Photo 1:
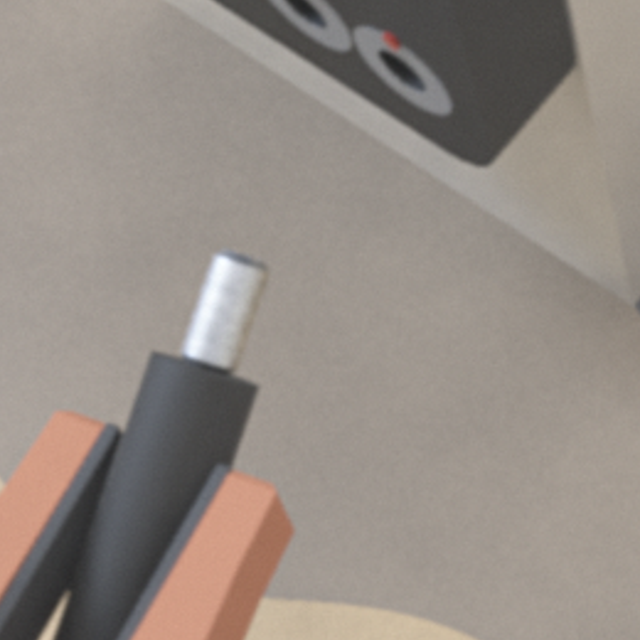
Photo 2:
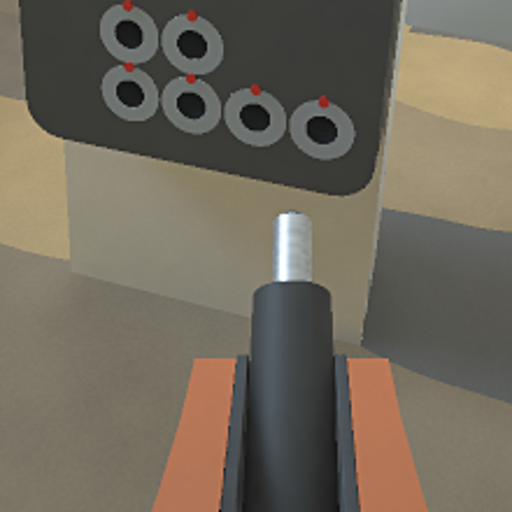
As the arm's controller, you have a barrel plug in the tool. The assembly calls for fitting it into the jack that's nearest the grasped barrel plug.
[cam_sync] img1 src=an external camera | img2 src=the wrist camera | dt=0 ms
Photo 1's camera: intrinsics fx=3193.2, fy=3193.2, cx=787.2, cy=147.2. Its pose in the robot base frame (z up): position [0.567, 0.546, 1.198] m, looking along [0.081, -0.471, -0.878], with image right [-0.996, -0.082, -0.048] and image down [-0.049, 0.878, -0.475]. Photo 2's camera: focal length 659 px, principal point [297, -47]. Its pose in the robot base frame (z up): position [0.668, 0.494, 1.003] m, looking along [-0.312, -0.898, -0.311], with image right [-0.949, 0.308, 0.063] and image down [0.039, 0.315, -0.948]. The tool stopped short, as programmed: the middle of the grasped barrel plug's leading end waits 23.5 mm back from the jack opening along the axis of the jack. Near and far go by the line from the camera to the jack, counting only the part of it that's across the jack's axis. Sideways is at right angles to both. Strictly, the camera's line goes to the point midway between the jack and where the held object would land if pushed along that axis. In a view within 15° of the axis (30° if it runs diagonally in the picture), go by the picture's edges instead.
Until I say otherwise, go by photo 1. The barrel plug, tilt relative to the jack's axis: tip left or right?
left
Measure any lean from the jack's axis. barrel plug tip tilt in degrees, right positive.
-23
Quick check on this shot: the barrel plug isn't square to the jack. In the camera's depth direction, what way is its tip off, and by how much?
Toward the camera, 15°
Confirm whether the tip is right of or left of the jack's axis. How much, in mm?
0 mm
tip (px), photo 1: [244, 255]
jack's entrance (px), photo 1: [402, 70]
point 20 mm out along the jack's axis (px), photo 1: [265, 225]
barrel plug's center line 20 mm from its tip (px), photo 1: [173, 462]
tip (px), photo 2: [292, 217]
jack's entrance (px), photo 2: [321, 130]
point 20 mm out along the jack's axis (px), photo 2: [294, 202]
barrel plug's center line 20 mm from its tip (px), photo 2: [291, 374]
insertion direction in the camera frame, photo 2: [0.23, -0.29, 0.93]
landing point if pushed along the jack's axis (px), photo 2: [324, 130]
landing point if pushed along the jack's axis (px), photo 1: [406, 72]
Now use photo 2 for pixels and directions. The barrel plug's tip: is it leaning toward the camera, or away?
toward
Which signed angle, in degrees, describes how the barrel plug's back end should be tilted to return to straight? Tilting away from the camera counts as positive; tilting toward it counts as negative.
-20°
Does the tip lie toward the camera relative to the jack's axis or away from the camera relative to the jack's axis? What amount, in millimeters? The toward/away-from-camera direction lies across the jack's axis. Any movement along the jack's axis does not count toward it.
0 mm
